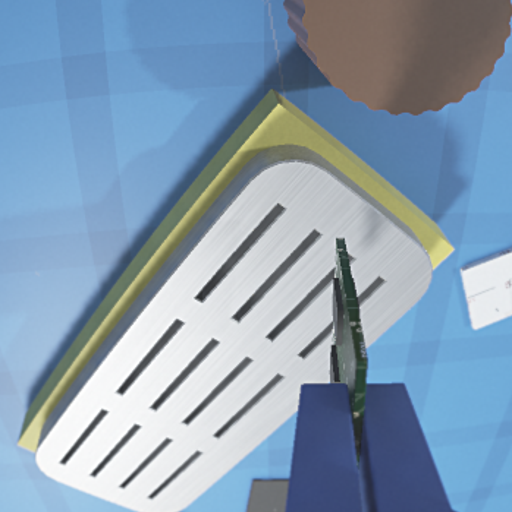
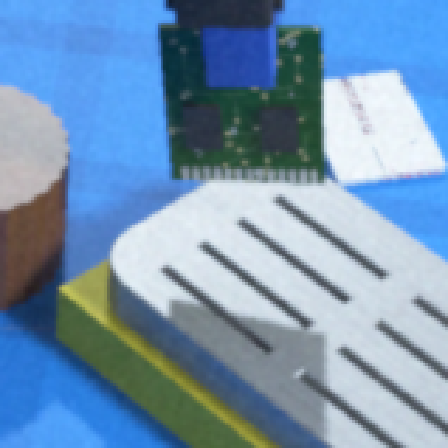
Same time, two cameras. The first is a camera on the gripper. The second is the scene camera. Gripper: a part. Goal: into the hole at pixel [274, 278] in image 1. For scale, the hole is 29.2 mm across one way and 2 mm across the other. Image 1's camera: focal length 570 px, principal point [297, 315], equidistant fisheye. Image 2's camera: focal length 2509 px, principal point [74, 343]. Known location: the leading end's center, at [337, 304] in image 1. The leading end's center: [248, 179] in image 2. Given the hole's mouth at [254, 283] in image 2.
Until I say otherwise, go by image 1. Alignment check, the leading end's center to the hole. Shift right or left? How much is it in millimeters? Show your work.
Leading end at [337, 304], hole at [274, 278]
Gap along the axis ≈ 16.0 mm
Pushed straight in, it lands at [323, 261]
Its miss has a component of 51.2 px right
Scale that way ≈ 4.5 px/mm
Offset = 51.2 / 4.5 = 11.4 mm
=> 11.4 mm left
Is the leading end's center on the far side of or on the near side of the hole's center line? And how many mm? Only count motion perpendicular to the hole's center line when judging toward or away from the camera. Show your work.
Image 1: leading end at [337, 304], hole at [274, 278]
Image 2: leading end at [248, 179], hole at [254, 283]
Let g be the gap along the axis, d the offset away from image 1's camera, and s the offset to the right in image 1
s ≈ 11.4 mm
In image 1 it looks 7.5 mm out along the axis: 0.56 g + 0.83 d - 0.07 s = 7.5
In image 2 it looks -3.7 mm across the axis (right is positive): 0.97 d - 0.25 s = -3.7
Solving: g = 16.1 mm, d = -0.9 mm
=> 0.9 mm to the near side
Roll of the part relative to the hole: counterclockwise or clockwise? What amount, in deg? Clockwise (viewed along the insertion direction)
41 deg counterclockwise
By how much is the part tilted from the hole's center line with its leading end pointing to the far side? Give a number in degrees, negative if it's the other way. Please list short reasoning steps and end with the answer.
If it were straight, the part would be seen about 38° from end-on
It's seen about 30° from end-on
Its tail end leans 38 - 30 = 8° to the near side, so its leading end points to the far side
=> 8
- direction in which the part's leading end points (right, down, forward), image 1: [0.00, -0.51, 0.86]
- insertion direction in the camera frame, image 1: [-0.14, -0.60, 0.78]
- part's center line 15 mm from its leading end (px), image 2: [245, 125]
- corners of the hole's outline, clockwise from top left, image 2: [196, 244], [204, 240], [313, 323], [306, 327]
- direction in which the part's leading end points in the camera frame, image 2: [0.09, 0.61, 0.79]
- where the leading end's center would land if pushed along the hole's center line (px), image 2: [240, 242]
